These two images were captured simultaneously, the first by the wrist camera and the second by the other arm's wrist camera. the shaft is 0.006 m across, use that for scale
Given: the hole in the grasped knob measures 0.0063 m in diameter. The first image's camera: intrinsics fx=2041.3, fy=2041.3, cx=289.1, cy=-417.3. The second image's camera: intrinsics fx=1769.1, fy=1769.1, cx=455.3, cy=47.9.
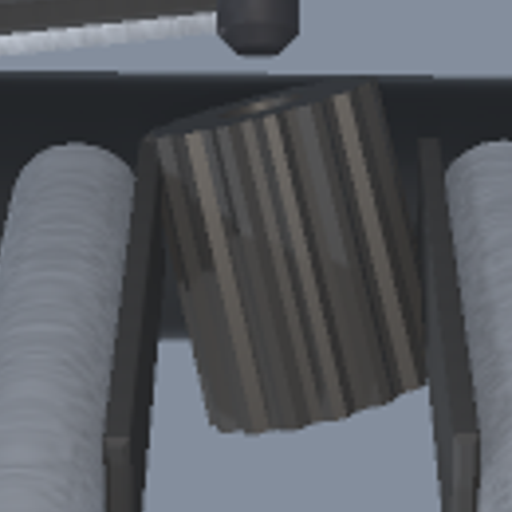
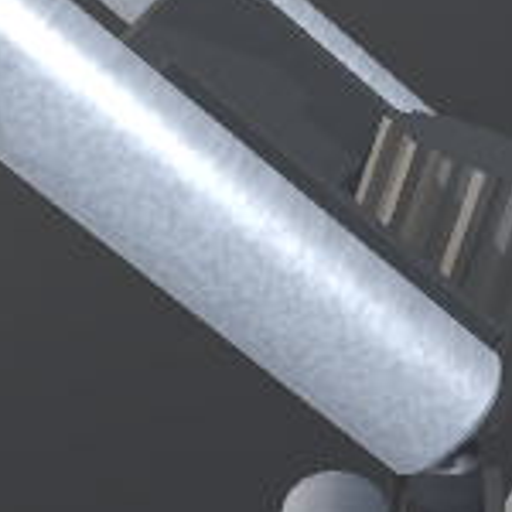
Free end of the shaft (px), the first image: [258, 51]
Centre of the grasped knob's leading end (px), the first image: [260, 106]
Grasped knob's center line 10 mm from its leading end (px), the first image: [294, 251]
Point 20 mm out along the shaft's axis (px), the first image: [258, 346]
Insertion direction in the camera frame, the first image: [-0.01, -0.88, 0.48]
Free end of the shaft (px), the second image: [446, 438]
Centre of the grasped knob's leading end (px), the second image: [404, 385]
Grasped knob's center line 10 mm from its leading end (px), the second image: [447, 265]
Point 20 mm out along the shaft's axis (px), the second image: [445, 210]
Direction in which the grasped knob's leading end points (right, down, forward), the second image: [-0.33, 0.93, 0.15]
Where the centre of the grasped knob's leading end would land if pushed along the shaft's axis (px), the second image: [405, 436]
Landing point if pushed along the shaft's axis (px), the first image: [260, 38]

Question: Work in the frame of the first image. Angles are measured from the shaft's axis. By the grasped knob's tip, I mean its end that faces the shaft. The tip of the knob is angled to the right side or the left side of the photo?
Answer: It is angled to the left side.

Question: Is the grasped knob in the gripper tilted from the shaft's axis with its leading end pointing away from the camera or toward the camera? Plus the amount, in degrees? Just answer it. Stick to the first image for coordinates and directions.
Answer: Toward, 20 degrees

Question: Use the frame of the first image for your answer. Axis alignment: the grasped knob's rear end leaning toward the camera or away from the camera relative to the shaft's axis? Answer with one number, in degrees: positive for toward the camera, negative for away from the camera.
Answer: -20

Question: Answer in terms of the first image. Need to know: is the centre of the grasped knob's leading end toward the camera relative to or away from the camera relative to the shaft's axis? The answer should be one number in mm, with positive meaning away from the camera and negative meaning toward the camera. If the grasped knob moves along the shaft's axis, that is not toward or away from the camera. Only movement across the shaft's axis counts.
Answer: -3.2

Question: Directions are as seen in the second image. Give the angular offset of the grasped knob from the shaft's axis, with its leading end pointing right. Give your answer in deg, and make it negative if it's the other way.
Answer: -19
